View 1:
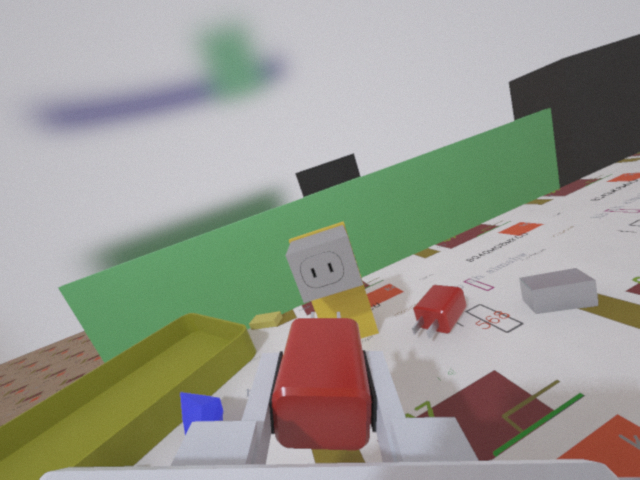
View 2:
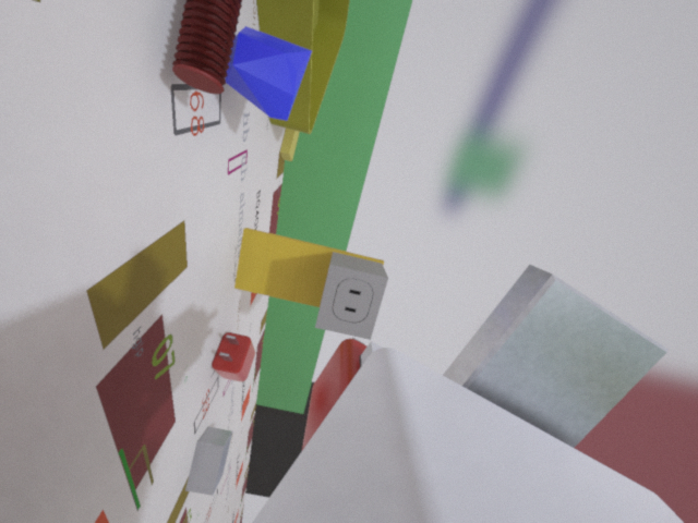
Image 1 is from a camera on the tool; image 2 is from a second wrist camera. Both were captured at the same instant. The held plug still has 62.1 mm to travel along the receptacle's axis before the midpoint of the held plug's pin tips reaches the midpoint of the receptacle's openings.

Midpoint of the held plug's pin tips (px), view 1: (325, 317)
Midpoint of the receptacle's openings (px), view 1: (322, 270)
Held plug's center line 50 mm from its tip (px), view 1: (322, 400)
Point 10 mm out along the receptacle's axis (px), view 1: (322, 275)
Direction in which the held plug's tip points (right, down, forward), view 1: [0.04, -0.26, 0.96]
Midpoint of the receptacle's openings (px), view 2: (352, 301)
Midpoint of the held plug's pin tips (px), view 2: (350, 352)
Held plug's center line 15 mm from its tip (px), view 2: (351, 370)
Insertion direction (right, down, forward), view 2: [0.00, -0.25, 0.97]
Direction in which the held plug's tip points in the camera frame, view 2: [-0.01, -0.20, 0.98]
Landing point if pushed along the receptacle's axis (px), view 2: (349, 301)
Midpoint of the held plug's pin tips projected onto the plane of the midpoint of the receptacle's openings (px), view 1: (323, 272)
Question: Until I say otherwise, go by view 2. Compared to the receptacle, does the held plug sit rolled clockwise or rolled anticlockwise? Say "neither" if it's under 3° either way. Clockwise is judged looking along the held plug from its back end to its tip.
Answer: Clockwise
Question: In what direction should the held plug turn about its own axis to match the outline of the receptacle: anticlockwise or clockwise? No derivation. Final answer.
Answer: Anticlockwise
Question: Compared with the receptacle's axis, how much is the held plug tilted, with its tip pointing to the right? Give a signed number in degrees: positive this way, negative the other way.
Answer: -0.7
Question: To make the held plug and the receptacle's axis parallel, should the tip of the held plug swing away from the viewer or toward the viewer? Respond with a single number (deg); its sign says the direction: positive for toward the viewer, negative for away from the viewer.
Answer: 2.6
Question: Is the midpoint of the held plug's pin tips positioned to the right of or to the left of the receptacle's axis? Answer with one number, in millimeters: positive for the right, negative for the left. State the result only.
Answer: -2
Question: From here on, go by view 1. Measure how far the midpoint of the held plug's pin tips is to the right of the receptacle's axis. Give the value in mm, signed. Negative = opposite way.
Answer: 1
